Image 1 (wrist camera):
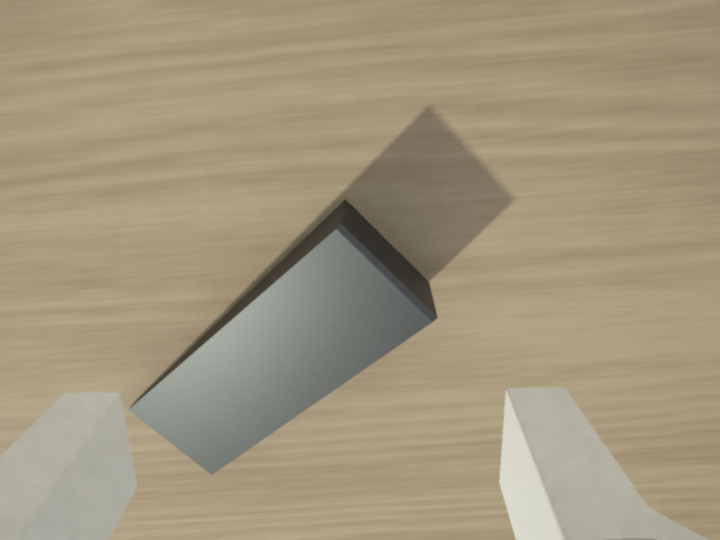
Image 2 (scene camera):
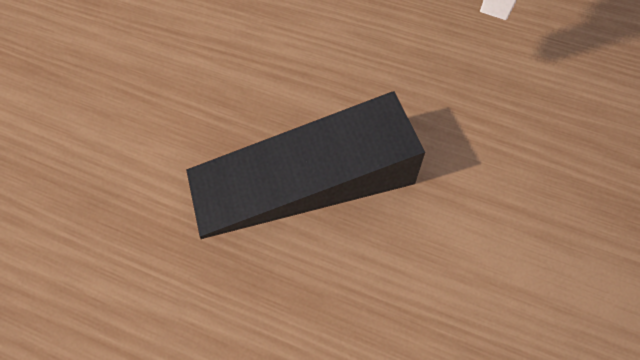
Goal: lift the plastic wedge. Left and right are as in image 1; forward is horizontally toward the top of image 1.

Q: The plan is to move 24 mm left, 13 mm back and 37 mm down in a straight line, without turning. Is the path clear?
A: Yes.
